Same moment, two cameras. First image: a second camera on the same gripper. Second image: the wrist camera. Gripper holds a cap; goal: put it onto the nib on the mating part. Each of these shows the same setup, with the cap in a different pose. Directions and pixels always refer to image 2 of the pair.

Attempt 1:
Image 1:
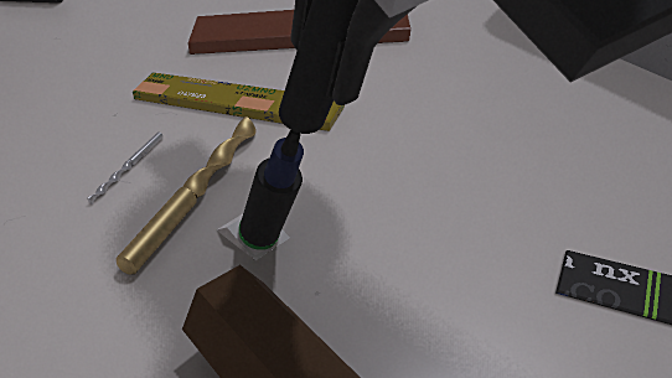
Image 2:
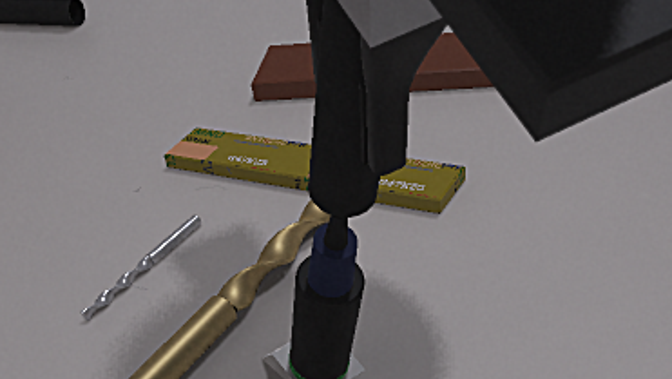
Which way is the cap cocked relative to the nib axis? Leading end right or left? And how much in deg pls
0°
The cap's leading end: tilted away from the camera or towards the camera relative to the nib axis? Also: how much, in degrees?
0°
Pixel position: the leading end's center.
(342, 191)

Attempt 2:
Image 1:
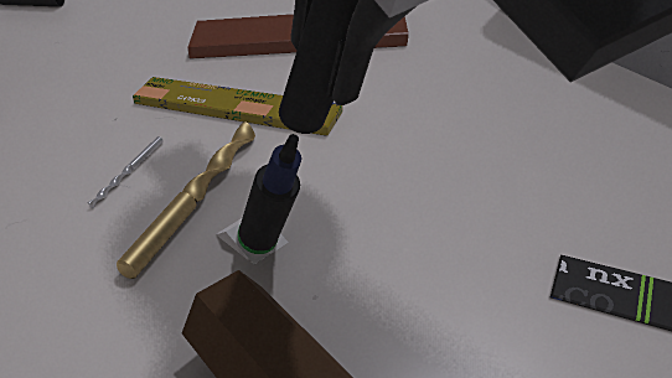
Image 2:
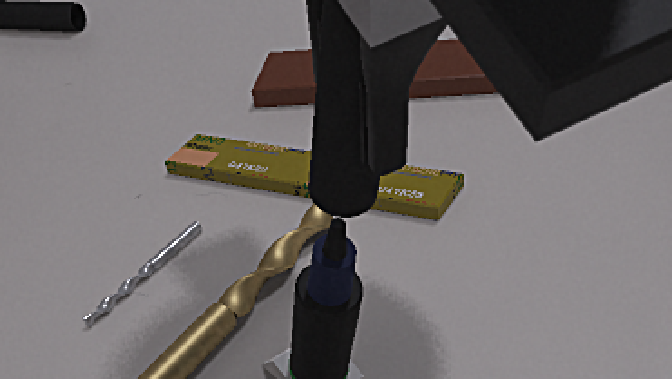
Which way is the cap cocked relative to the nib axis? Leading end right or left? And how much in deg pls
0°
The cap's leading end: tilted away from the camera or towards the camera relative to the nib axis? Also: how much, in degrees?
0°
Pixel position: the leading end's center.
(342, 191)

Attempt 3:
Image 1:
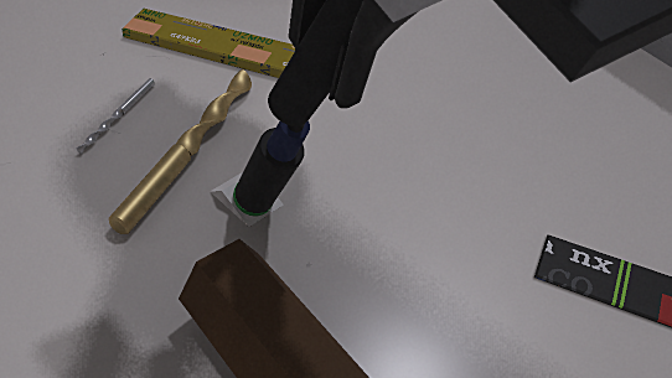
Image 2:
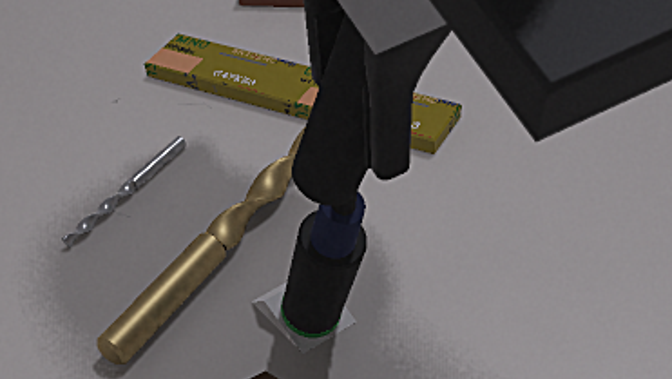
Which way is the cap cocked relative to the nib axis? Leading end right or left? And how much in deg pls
left, 5°
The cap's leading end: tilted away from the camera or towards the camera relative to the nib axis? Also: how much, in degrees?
towards, 3°
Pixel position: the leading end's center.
(325, 177)

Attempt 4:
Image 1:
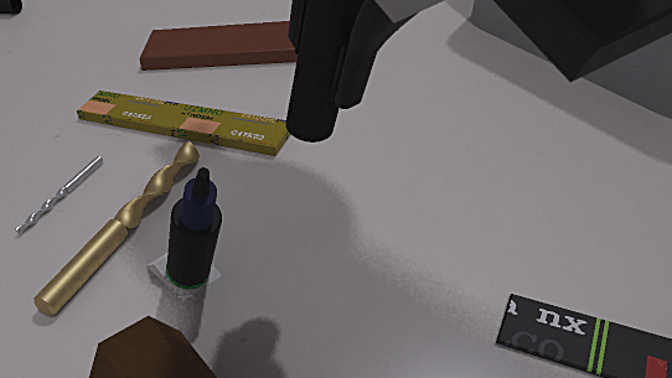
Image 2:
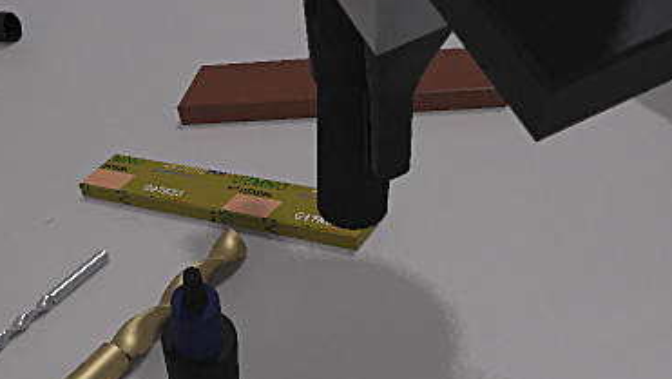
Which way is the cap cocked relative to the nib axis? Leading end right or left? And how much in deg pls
right, 4°
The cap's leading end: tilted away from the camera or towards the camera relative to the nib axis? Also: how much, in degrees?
towards, 10°
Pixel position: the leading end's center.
(352, 207)
